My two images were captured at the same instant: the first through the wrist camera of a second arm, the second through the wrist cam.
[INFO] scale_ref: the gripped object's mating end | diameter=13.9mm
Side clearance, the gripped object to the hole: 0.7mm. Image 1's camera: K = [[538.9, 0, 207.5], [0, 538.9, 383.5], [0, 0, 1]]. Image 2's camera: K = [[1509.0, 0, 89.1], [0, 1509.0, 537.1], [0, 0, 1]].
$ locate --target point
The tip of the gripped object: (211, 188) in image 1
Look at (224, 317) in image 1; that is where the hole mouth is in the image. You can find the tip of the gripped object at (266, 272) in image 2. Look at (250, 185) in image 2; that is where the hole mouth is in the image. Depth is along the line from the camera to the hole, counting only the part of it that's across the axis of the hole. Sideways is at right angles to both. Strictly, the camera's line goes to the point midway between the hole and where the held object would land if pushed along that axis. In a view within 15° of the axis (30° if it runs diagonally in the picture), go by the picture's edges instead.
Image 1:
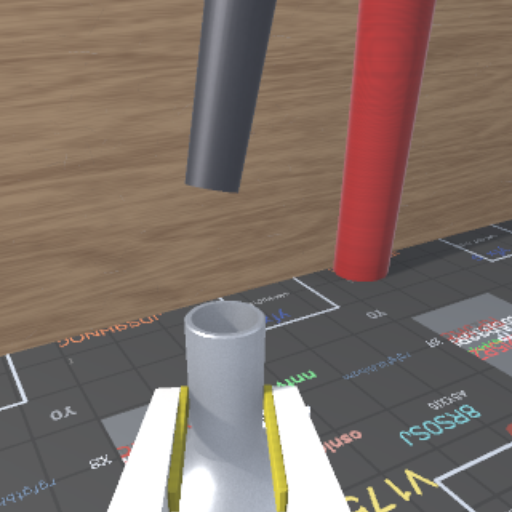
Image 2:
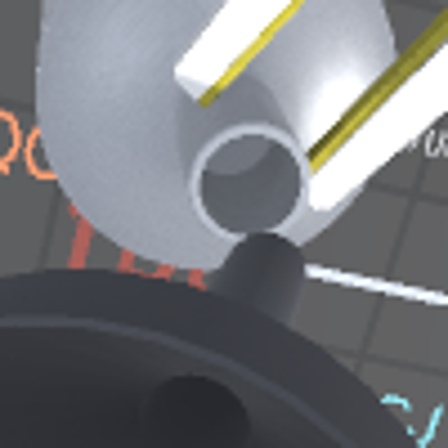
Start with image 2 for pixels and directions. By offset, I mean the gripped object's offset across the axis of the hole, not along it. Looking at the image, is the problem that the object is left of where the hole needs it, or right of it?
It's left of it.
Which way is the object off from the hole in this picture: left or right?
left
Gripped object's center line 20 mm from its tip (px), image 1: (228, 77)
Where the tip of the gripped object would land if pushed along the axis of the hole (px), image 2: (245, 213)
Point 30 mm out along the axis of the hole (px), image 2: (274, 248)
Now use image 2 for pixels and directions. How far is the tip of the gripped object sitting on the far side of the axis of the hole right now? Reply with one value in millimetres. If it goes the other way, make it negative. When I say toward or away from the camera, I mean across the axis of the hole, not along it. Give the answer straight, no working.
3.6
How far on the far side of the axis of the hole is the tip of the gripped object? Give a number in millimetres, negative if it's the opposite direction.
3.6
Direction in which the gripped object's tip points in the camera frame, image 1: [-0.16, 0.91, 0.39]
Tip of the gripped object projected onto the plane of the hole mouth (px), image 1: (214, 310)
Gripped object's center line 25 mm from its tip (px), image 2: (233, 342)
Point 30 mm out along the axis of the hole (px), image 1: (222, 179)
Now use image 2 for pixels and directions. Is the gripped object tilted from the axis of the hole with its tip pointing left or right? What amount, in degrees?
14.7 deg right
